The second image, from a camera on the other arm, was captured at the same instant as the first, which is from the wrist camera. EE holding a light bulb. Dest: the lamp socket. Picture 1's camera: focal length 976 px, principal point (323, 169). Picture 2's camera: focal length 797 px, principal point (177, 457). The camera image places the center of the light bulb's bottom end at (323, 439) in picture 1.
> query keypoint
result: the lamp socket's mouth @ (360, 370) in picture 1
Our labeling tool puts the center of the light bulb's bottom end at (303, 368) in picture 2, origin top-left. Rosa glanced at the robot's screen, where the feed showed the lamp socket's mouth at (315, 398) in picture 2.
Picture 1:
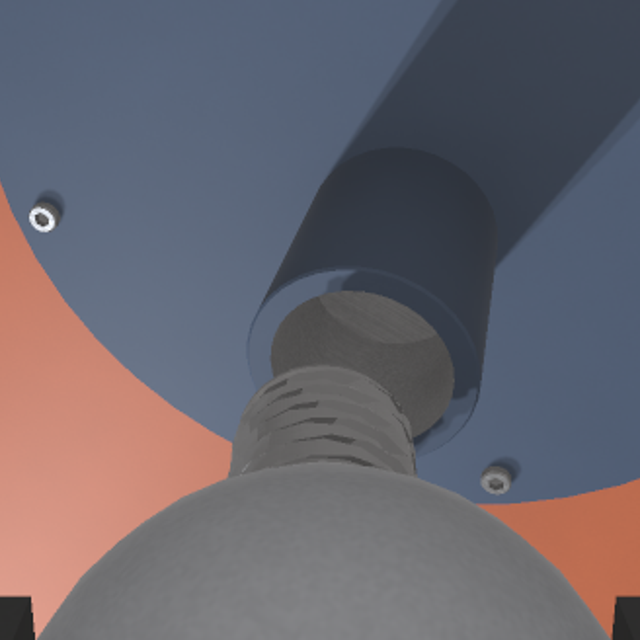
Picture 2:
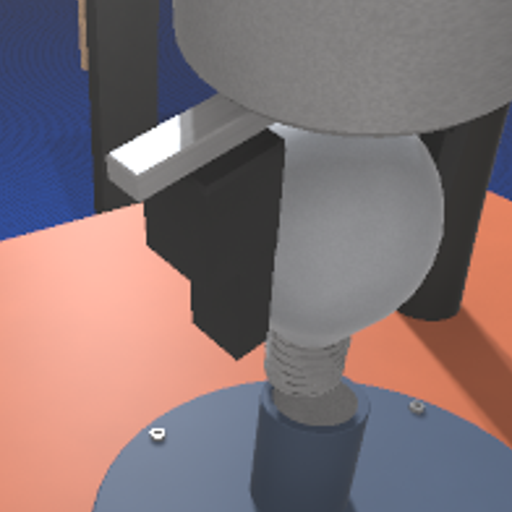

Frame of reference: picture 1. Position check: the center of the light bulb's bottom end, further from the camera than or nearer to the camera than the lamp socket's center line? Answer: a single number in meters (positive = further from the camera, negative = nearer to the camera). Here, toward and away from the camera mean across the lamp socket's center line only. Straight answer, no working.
+0.0112

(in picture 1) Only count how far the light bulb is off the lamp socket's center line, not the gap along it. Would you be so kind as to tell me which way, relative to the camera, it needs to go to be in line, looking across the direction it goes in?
Toward the camera

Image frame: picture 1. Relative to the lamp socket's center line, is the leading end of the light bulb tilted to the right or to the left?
left

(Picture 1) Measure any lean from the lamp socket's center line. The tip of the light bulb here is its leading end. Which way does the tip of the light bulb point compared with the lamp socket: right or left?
Left

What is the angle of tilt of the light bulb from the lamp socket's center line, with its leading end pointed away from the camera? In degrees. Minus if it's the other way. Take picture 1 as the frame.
+12
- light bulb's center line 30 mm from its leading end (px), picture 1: (323, 579)
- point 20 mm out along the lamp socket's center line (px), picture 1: (331, 467)
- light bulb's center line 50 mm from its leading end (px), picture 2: (320, 250)
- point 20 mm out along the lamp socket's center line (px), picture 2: (324, 345)
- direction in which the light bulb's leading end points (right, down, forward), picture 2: [0.04, 0.54, 0.84]
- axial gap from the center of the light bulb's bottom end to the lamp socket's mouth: 0.0035 m
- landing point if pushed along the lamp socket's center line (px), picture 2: (301, 377)
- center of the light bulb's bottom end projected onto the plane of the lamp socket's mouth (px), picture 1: (328, 423)

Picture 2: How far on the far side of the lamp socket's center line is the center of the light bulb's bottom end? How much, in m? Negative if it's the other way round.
+0.0101

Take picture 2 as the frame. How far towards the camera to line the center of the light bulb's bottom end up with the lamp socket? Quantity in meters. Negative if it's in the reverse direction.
+0.0101
